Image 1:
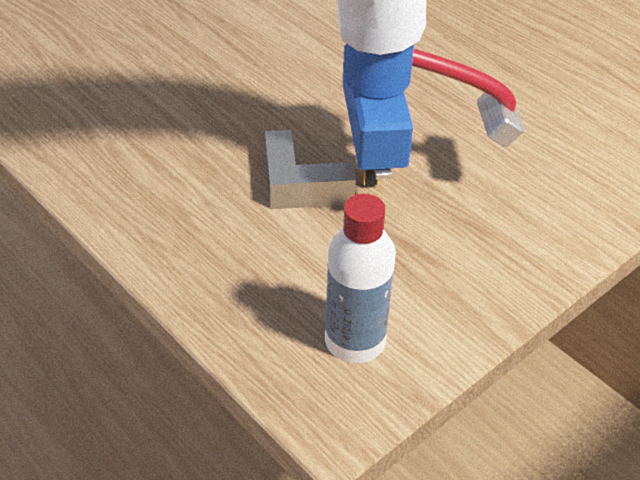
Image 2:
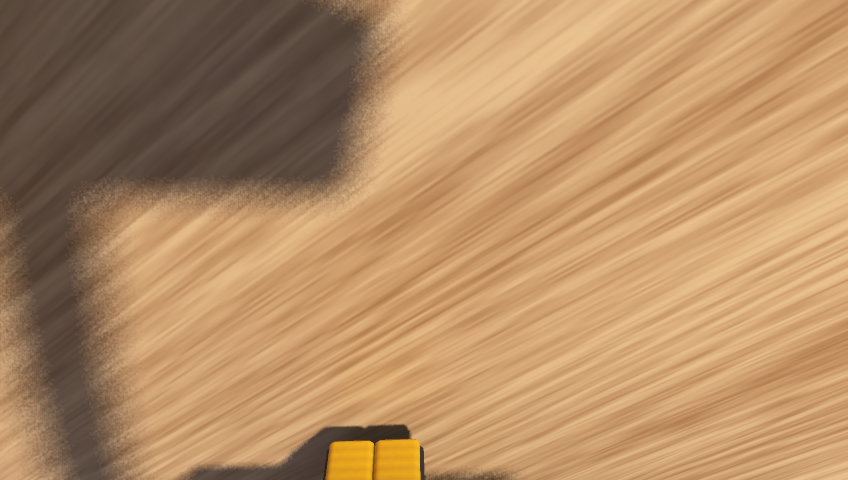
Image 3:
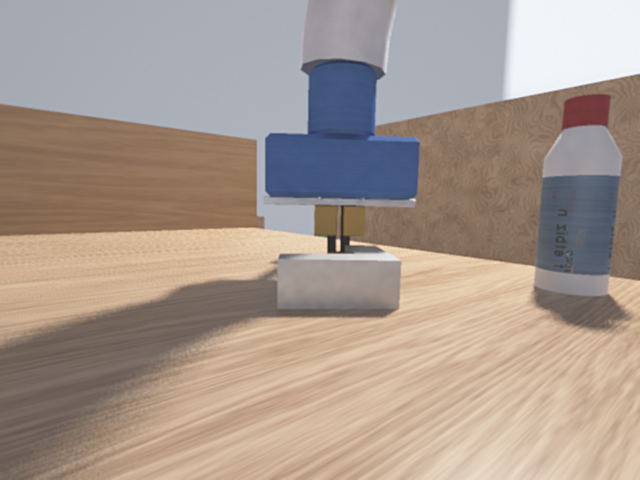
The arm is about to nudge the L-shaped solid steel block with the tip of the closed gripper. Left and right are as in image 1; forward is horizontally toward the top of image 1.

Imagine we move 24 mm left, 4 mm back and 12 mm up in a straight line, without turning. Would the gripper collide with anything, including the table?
Yes.
